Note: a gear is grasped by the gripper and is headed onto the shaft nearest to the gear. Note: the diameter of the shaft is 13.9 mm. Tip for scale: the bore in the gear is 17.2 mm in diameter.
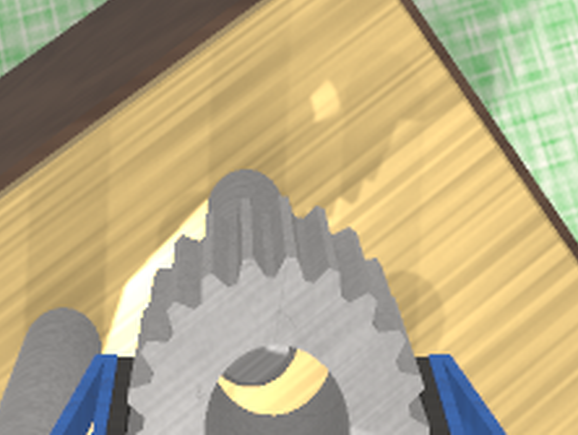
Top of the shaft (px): (250, 337)
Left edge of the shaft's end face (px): (211, 339)
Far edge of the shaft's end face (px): (253, 382)
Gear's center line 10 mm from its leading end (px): (275, 398)
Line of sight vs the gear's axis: 31°
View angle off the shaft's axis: 31°
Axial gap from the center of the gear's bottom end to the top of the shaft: 0.1 mm
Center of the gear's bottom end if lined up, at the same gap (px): (250, 337)
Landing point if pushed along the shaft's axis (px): (270, 341)
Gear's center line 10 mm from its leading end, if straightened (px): (275, 398)
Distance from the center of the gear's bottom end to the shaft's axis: 2.8 mm
